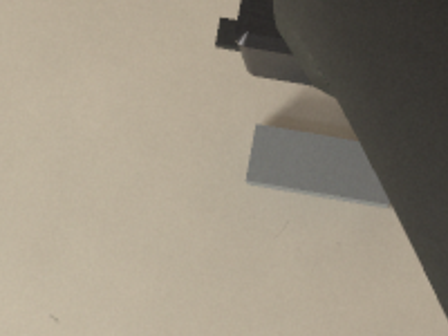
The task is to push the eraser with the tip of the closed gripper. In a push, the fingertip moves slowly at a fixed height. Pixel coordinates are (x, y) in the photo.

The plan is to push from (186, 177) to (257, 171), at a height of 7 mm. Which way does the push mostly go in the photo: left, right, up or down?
right

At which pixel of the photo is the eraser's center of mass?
(322, 166)

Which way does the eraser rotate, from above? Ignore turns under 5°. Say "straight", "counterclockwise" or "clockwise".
straight
